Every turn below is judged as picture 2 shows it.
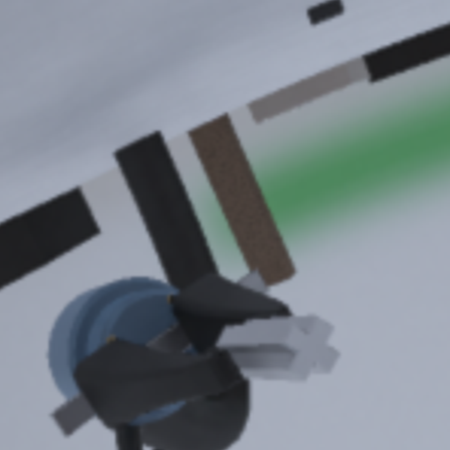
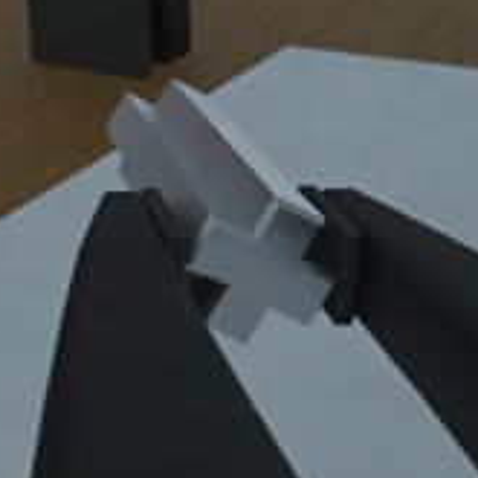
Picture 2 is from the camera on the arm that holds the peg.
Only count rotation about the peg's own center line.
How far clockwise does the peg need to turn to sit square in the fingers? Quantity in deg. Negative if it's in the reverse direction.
-28

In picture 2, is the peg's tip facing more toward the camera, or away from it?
away
